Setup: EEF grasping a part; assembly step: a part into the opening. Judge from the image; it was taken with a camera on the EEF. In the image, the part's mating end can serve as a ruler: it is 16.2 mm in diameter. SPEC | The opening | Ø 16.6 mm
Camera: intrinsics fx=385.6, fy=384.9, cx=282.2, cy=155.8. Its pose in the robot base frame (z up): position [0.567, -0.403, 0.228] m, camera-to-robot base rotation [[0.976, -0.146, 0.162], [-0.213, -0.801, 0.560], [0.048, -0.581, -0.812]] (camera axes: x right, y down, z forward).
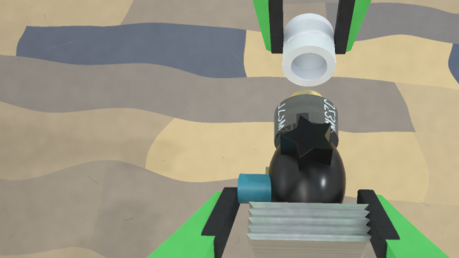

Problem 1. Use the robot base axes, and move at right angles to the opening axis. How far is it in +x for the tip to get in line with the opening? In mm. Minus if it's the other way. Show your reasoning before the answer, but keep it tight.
Move right ≈ 1.6 mm, along [0.96, -0.24, 0.11]
Move away from the camera ≈ 0.1 mm, along [0.11, -0.02, -0.99]
x: 1.6 × 0.96 + 0.1 × 0.11 = 1.5 mm
=> 1.5
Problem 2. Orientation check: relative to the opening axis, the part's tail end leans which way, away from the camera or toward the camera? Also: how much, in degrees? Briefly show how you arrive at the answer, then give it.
Tip at [305, 102]
50 mm back along its center line: [306, 209]
If it were straight, that would be at [306, 209]
The difference has a component of 0.0 px toward the camera
At about 1.34 px/mm, that's 0.0 / 1.34 = 0.0 mm
Its tail end leans asin(0.0 / 50) = 0° that way
=> 0°
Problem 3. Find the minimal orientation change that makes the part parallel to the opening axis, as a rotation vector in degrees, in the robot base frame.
[0, 0, 0]
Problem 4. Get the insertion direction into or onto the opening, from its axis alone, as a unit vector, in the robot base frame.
[0.24, 0.97, 0.01]
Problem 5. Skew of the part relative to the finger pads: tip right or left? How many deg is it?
0°
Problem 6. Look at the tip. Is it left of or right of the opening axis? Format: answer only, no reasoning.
Left
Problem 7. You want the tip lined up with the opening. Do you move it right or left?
Right
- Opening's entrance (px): [309, 67]
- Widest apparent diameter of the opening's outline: 37 px
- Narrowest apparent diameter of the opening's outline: 28 px
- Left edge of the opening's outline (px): [290, 67]
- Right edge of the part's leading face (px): [324, 102]
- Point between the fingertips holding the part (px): [298, 197]
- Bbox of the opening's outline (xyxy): [290, 52, 327, 80]
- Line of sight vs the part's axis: 47°
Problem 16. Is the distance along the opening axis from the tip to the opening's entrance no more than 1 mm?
No
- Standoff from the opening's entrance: 21.9 mm
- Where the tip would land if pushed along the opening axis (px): [305, 67]
